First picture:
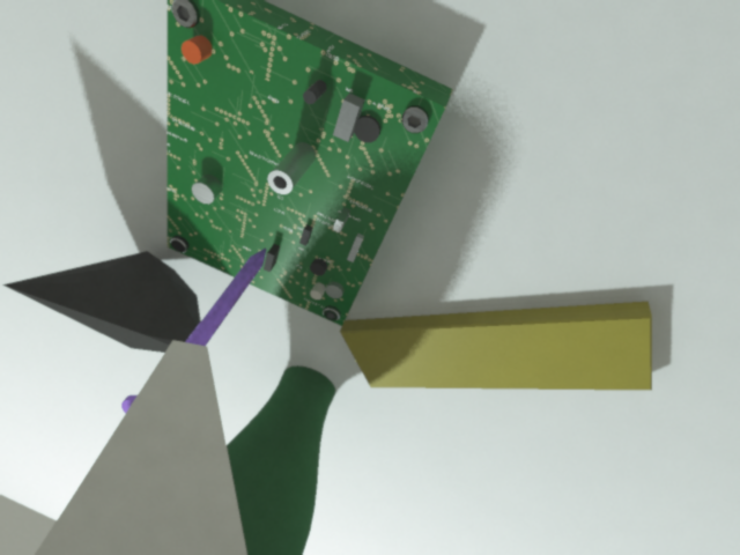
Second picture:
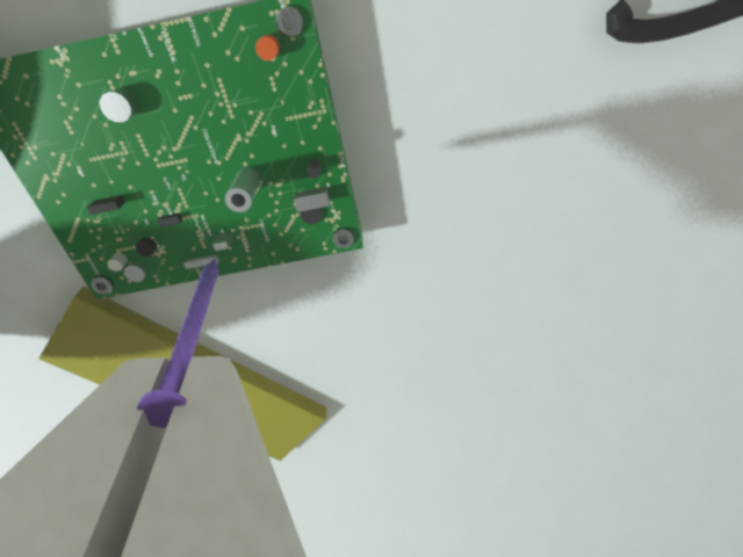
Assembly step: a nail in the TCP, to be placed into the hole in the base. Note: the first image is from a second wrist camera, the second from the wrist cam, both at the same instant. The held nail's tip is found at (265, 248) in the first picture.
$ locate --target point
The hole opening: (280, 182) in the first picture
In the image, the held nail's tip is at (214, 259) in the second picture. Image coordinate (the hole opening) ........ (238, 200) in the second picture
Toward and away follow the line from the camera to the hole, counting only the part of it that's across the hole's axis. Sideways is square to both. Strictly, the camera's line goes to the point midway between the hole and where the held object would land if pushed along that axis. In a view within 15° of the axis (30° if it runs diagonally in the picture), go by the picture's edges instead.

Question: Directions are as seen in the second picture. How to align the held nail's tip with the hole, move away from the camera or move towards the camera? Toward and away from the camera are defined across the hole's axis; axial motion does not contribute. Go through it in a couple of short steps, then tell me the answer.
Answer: The second picture: tip at (214, 259), hole at (238, 200)
The first picture: tip at (265, 248), hole at (280, 182)
Let g be the gap along the axis, d the offset away from the second picture's camera, and s the offset to the right in the second picture
s ≈ 0.9 mm
In the second picture it looks 14.7 mm out along the axis: 0.44 g + 0.9 d - 0.01 s = 14.7
In the first picture it looks 13.6 mm out along the axis: 0.64 g + 0.26 d - 0.72 s = 13.6
Solving: g = 19.5 mm, d = 6.8 mm
Answer: Towards
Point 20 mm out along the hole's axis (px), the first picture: (242, 227)
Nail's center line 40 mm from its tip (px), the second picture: (171, 387)
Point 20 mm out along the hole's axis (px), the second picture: (221, 235)
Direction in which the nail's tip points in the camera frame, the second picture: [-0.12, -0.54, 0.83]
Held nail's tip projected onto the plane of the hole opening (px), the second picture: (231, 223)
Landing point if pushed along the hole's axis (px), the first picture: (298, 204)
